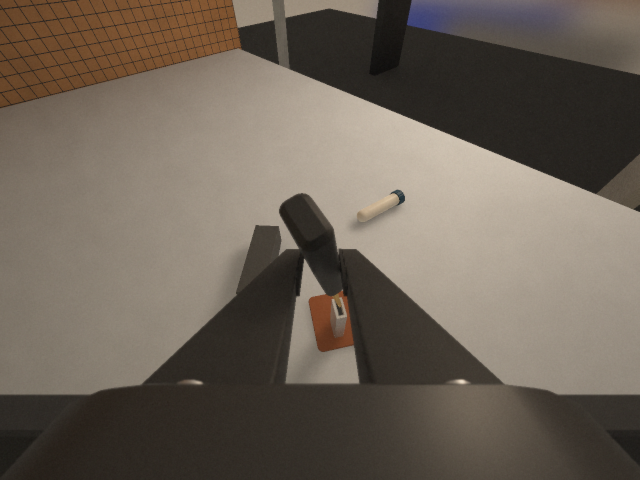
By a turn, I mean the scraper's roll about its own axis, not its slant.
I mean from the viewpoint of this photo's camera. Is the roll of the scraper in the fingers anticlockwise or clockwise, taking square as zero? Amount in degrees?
32° anticlockwise
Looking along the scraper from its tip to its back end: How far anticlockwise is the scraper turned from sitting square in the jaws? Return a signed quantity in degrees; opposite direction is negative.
-32
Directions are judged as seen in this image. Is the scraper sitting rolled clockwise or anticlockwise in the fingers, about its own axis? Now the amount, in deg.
32° anticlockwise
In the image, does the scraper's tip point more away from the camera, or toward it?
Away
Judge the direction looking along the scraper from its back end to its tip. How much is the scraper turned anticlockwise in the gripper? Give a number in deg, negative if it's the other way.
32
